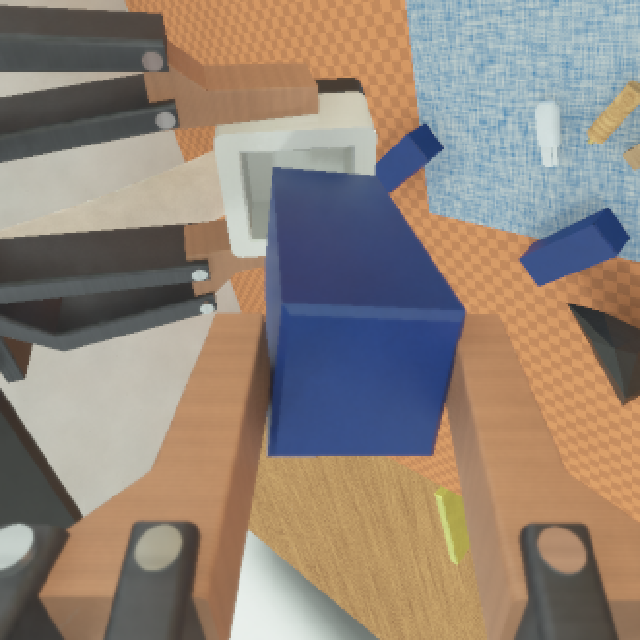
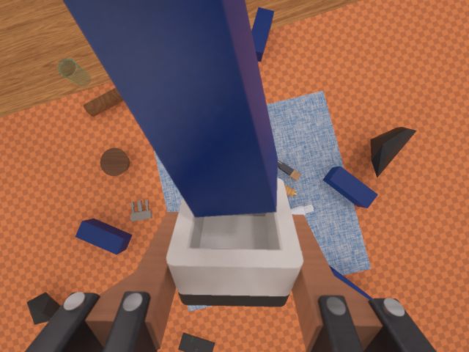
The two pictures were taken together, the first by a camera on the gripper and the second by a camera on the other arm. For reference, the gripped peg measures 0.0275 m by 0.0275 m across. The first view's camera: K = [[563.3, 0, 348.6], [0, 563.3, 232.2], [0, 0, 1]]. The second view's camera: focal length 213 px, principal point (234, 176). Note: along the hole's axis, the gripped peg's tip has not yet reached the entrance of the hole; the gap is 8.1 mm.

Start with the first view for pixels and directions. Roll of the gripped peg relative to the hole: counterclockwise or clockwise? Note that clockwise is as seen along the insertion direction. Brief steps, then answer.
Across its leading end, its midline runs from (273, 215) to (364, 221)
Matched to the hole, that would run from (273, 222) to (364, 214)
So it's rolled about 9° clockwise
Answer: clockwise

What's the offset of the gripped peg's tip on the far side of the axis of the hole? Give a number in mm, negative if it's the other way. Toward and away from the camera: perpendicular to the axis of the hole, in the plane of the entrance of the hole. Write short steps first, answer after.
The first view: leading end at (319, 218), hole at (299, 197)
The second view: leading end at (240, 188), hole at (235, 212)
Let g be the gap along the axis, d the offset away from the first view's camera, and s the offset to the right in the first view
s ≈ 4.7 mm
In the first view it looks 6.3 mm out along the axis: 0.59 g + 0.81 d - 0.02 s = 6.3
In the second view it looks 1.7 mm across the axis (right is positive): 1.0 d - 0.07 s = 1.7
Solving: g = 8.1 mm, d = 2.0 mm
Answer: 2.0

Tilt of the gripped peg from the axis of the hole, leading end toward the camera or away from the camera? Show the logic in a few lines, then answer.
If it were straight, the gripped peg would be seen about 38° from end-on
It's seen about 21° from end-on
Its rear end leans 38 - 21 = 17° toward the camera, so its leading end points away from the camera
Answer: away

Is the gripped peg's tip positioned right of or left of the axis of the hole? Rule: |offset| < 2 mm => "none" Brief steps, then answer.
Leading end at (319, 218), hole at (299, 197)
Gap along the axis ≈ 8.1 mm
Pushed straight in, it lands at (317, 200)
Its miss has a component of 16.6 px right
Scale that way ≈ 3.55 px/mm
Offset = 16.6 / 3.55 = 4.7 mm
Answer: right

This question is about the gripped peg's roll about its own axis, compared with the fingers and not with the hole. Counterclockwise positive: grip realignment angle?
+7°

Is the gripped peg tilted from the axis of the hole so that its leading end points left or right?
left

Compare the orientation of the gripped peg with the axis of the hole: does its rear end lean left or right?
right
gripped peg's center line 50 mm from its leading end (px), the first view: (343, 309)
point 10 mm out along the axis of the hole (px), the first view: (301, 219)
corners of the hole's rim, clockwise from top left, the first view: (240, 154), (352, 148), (351, 233), (252, 240)
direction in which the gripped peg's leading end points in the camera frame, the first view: [-0.14, -0.37, 0.92]
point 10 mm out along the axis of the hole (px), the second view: (235, 193)
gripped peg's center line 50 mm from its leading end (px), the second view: (182, 31)
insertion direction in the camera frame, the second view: [-0.02, 0.77, 0.63]
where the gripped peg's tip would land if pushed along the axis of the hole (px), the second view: (239, 203)

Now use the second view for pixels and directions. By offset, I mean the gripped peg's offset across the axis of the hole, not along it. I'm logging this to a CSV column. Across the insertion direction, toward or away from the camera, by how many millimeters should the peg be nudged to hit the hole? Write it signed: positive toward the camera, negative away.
4.8

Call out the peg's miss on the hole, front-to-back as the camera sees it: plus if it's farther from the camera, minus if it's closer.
+4.8 mm

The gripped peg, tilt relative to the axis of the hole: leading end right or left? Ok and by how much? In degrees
right, 18°

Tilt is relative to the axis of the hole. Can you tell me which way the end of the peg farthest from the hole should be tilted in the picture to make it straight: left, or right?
Right
